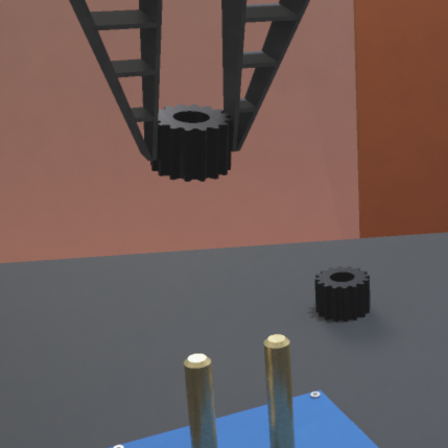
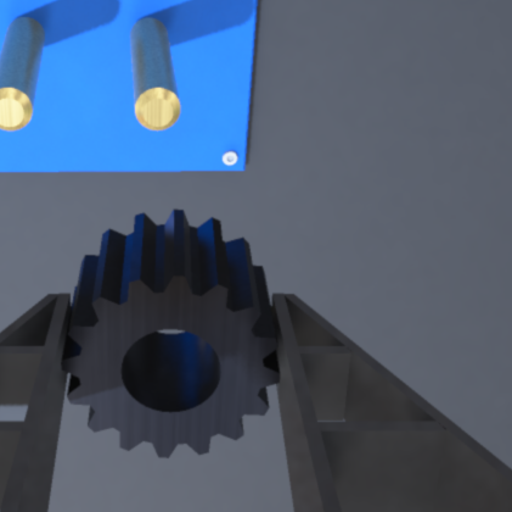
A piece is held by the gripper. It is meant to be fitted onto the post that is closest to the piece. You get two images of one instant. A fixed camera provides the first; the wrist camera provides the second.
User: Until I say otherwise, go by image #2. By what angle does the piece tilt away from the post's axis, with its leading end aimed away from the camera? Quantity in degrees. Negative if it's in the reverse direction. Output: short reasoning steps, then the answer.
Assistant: Leading end at x=171, y=296
20 mm back along its center line: x=171, y=365
If it were straight, that would be at x=179, y=372
The difference has a component of 8.0 px nearer to the camera
At about 5.29 px/mm, that's 8.0 / 5.29 = 1.5 mm
Its tail end leans asin(1.5 / 20) = 4° that way, so its leading end points further from the camera
So: 4
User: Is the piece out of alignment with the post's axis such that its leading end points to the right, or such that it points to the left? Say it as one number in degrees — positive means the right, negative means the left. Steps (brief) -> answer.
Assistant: Leading end at x=171, y=296
20 mm back along its center line: x=171, y=365
If it were straight, that would be at x=179, y=372
The difference has a component of 7.5 px to the left
At about 6.75 px/mm, that's 7.5 / 6.75 = 1.1 mm
Its tail end leans asin(1.1 / 20) = 3° that way, so its leading end points to the right
So: 3
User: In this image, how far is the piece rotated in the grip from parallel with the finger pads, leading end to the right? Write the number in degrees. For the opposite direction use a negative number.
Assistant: 0
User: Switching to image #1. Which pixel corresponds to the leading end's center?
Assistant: x=190, y=167
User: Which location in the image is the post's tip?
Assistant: x=197, y=358
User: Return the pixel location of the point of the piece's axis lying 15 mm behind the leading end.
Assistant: x=191, y=132
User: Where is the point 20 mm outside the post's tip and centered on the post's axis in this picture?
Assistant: x=193, y=317
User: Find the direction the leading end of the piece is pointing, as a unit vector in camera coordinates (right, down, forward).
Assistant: [-0.11, 0.90, 0.42]
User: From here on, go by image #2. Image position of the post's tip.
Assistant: x=158, y=112
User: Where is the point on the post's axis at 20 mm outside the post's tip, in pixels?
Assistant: x=162, y=146
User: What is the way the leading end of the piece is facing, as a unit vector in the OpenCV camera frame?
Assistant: [0.00, -0.46, 0.89]
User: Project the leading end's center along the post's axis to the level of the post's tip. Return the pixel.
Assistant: x=149, y=92
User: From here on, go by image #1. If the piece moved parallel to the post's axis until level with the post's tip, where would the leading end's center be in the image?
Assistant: x=206, y=361
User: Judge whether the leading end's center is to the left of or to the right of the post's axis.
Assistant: right
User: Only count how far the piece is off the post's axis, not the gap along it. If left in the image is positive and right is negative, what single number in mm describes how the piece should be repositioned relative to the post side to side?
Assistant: +4.0 mm
